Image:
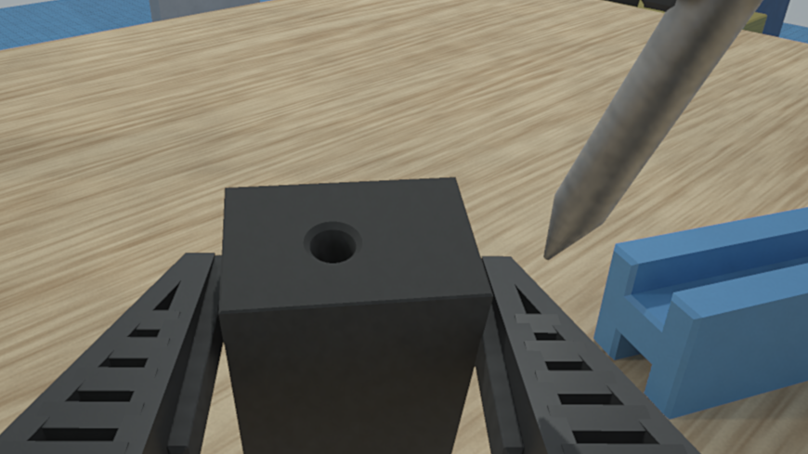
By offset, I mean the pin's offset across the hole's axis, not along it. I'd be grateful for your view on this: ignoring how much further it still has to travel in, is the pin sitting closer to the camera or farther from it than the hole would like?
closer

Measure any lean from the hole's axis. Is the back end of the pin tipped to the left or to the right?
right

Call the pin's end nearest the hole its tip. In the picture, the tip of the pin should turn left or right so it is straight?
right

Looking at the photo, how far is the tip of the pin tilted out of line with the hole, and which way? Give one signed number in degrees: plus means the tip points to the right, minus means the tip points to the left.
-10°

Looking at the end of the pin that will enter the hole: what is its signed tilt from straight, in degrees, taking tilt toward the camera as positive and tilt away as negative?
-2°

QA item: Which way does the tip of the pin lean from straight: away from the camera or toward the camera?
The tip leans 2° away from the camera.

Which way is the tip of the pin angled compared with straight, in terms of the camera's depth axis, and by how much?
Away from the camera, 2°

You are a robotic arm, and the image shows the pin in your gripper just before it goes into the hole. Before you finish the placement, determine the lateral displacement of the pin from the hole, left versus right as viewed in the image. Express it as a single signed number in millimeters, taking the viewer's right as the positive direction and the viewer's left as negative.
+21 mm

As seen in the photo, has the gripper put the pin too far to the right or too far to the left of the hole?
It has put it too far to the right.
